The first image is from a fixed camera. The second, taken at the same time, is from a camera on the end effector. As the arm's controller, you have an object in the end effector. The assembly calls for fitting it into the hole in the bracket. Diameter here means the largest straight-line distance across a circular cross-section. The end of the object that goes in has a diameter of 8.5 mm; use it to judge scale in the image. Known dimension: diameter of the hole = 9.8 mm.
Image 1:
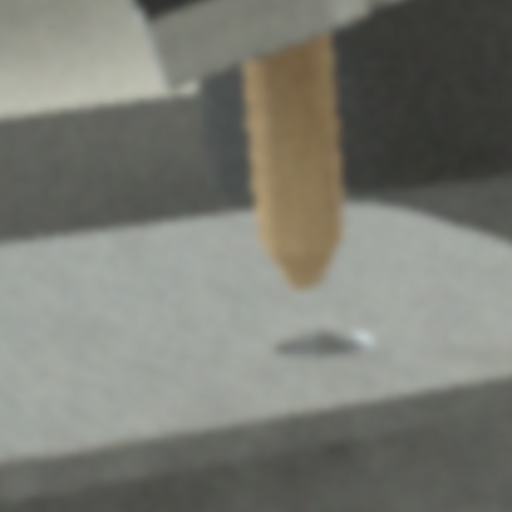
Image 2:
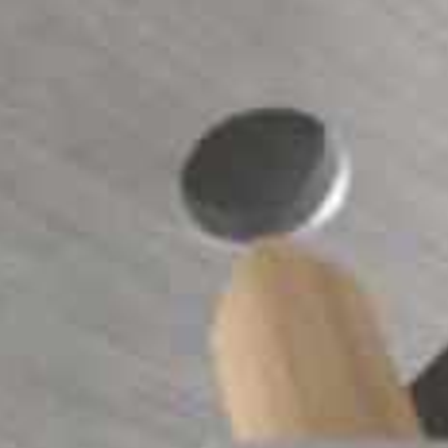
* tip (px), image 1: (305, 284)
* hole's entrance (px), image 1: (321, 343)
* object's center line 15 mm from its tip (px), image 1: (294, 139)
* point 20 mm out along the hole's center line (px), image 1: (312, 146)
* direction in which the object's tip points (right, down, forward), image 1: [0.06, 0.96, 0.27]
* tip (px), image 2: (268, 256)
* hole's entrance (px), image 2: (263, 181)
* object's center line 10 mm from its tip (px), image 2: (315, 396)
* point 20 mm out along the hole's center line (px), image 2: (362, 425)
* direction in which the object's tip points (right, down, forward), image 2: [-0.33, -0.53, 0.78]
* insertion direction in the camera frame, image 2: [-0.33, -0.44, 0.83]
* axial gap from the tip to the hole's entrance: 6.1 mm
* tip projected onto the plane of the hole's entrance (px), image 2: (244, 192)
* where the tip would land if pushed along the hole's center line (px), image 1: (308, 344)
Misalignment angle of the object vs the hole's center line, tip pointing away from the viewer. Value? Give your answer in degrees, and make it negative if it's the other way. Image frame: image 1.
6
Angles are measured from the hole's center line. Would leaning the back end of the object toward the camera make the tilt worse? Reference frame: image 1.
Yes
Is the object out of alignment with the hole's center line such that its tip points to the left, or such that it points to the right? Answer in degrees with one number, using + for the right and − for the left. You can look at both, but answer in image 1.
2
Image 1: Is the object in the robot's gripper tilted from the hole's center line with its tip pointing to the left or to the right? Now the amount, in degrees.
2 degrees right
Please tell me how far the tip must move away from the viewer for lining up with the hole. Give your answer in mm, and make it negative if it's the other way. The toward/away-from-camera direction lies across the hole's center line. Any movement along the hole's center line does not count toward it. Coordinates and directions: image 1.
0.2
